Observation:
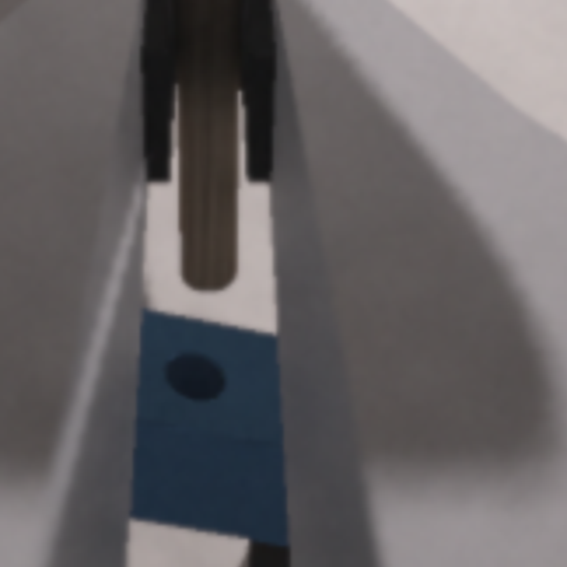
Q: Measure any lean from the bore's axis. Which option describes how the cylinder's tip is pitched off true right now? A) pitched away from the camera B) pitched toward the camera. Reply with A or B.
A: A
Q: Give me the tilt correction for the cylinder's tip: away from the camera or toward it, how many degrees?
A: Toward the camera, 10°
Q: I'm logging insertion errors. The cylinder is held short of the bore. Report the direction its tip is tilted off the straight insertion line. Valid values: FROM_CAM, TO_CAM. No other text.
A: FROM_CAM
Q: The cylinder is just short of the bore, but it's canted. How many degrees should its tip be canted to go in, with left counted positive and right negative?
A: +13°
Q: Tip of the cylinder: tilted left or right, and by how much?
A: Right by 13°
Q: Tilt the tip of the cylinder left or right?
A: Left
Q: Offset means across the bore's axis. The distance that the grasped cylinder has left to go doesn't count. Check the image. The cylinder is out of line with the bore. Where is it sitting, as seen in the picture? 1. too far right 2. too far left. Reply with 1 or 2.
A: 2
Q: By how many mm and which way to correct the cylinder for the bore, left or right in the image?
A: 2.4 mm right
